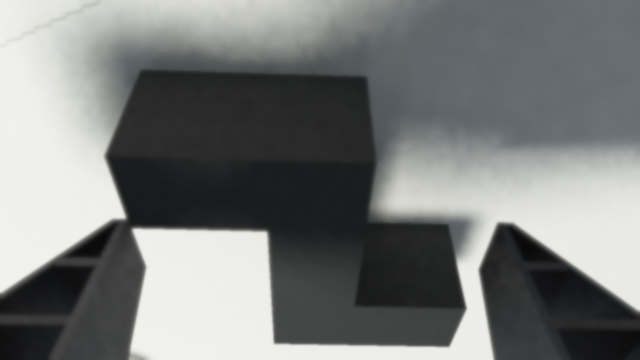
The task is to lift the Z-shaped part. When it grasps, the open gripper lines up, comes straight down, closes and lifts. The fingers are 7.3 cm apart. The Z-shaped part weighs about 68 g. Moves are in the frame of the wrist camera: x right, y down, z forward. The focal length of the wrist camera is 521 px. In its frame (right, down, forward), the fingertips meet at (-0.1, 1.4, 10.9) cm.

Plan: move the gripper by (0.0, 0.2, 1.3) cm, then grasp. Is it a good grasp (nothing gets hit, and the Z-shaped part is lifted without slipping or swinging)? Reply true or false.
true
